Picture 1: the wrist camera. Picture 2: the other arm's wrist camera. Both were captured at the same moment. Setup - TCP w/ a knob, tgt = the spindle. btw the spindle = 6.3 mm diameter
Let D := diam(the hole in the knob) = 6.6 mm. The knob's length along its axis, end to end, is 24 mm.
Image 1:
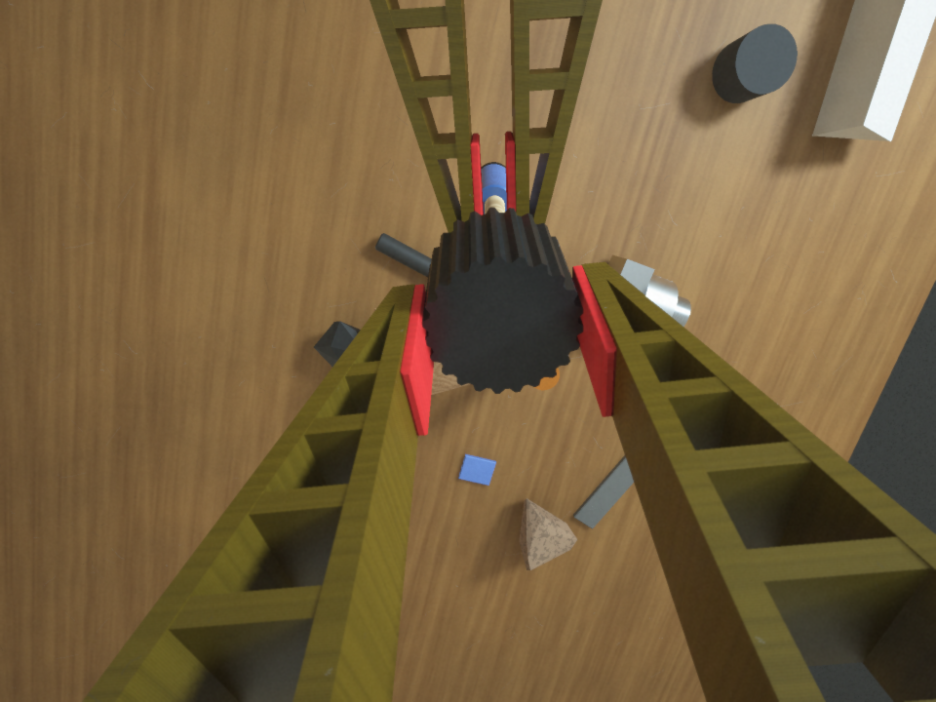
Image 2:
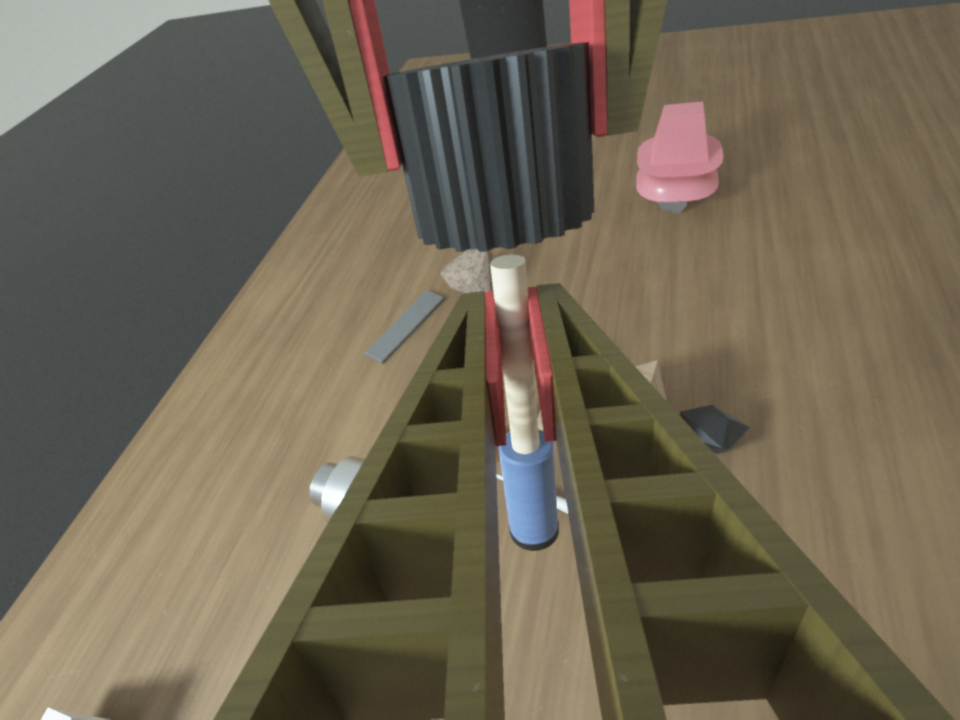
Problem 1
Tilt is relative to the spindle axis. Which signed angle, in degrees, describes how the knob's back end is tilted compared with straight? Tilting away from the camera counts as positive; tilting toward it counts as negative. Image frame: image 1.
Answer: +3°
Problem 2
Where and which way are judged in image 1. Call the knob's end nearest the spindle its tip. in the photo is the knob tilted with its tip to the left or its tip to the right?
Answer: left
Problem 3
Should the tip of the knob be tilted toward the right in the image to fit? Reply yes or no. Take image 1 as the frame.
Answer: yes
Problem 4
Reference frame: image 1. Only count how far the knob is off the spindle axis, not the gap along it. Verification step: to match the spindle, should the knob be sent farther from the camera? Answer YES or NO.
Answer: YES
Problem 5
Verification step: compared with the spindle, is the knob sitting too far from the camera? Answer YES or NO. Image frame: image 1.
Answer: NO
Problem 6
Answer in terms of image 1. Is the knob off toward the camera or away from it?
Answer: toward
